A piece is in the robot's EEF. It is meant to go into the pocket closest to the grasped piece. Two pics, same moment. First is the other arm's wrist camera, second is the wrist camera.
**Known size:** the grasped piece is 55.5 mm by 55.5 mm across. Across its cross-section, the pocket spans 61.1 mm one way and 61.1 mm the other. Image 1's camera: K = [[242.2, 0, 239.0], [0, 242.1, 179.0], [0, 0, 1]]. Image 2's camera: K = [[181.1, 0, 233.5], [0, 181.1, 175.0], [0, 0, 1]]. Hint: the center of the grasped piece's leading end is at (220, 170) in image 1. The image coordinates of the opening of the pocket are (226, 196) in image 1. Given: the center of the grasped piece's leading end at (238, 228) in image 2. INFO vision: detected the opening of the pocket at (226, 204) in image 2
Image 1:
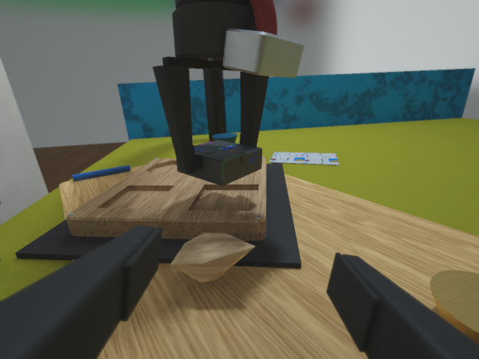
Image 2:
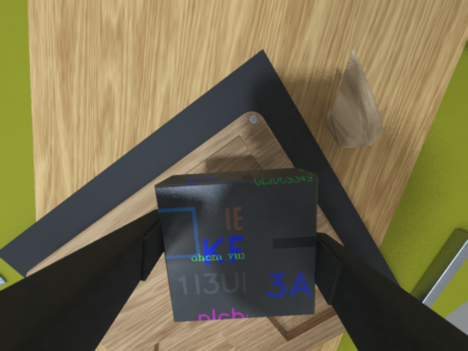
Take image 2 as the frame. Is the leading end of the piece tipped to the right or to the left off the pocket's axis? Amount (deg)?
Right, 2 deg
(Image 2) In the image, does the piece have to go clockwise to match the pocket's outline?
No.
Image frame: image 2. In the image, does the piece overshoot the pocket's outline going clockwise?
Yes.
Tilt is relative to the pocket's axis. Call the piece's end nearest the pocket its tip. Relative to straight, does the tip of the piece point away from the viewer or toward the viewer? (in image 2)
away
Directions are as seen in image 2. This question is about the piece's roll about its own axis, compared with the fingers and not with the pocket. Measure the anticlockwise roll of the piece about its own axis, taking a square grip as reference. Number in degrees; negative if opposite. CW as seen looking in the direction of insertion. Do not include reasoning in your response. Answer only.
12
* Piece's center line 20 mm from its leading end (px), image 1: (219, 149)
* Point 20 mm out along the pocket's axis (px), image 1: (225, 177)
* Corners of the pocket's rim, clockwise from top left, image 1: (204, 184), (258, 184), (256, 211), (187, 210)
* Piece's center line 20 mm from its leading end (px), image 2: (240, 254)
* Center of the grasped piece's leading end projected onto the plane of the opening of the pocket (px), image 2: (236, 205)
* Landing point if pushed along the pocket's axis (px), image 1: (222, 197)
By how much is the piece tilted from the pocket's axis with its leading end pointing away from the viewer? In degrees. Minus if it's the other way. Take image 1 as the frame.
1
